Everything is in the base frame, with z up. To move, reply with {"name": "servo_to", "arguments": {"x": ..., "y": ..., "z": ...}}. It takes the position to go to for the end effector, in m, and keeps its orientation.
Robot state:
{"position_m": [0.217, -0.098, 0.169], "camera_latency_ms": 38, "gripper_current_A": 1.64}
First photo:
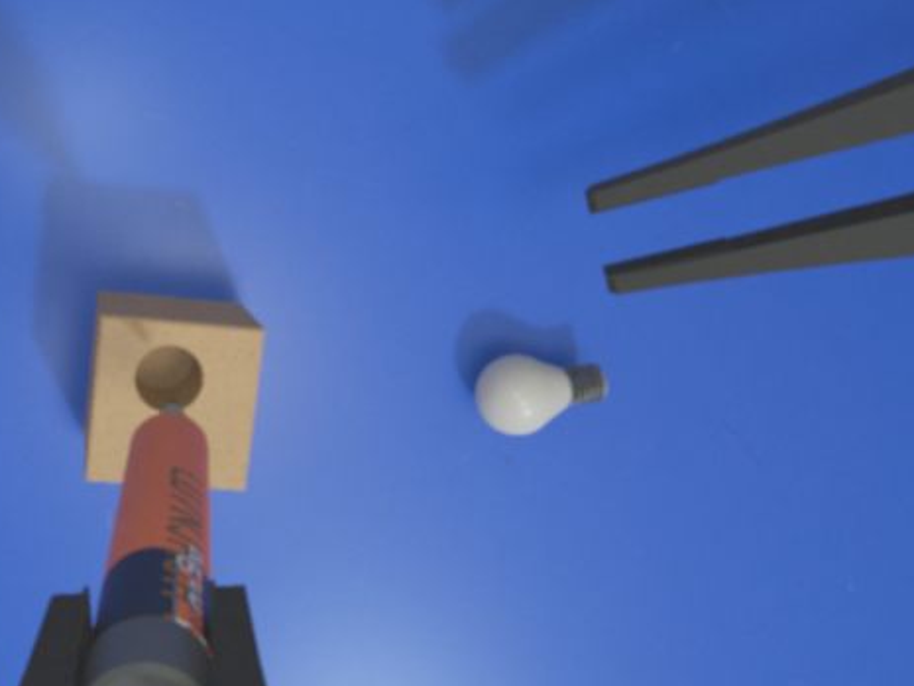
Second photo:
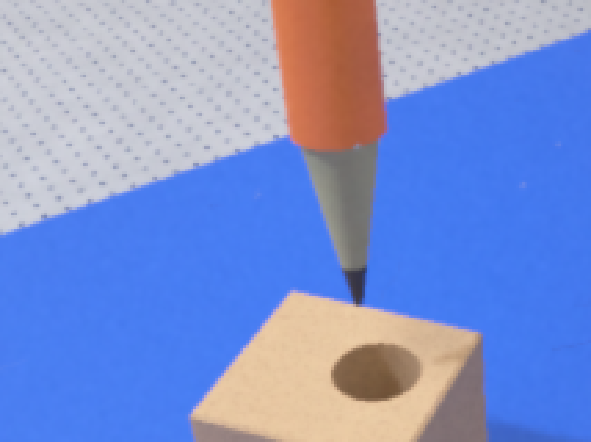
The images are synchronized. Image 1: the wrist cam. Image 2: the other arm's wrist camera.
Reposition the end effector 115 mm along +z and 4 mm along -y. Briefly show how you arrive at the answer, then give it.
Now at [0.217, -0.098, 0.169]
Move by [0.000, -0.004, 0.115]
x: 0.217 + 0.000 = 0.217
y: -0.098 - 0.004 = -0.102
z: 0.169 + 0.115 = 0.284
Answer: {"name": "servo_to", "arguments": {"x": 0.217, "y": -0.102, "z": 0.284}}

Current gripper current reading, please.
1.64 A
